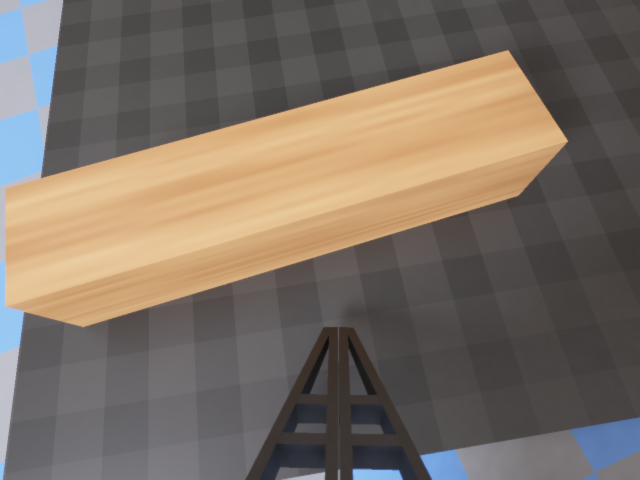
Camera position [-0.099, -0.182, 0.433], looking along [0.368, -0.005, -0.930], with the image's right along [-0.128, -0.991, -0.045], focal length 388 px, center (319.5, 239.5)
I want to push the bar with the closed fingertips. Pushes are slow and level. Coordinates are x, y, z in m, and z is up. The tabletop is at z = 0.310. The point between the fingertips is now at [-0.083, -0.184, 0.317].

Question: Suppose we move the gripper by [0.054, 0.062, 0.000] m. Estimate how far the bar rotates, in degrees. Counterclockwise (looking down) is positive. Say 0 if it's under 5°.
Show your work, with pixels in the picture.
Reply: The push goes from [338, 332] to [138, 199].
In the picture, it goes mostly left.
The center of mass is at [290, 192]. Projected to the push's height, it's at [293, 205].
The push's line passes below the center of mass.
Pushing left, below the center of mass, turns it clockwise.
Answer: -23

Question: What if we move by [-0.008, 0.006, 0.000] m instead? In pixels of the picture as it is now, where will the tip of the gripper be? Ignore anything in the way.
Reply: [321, 363]
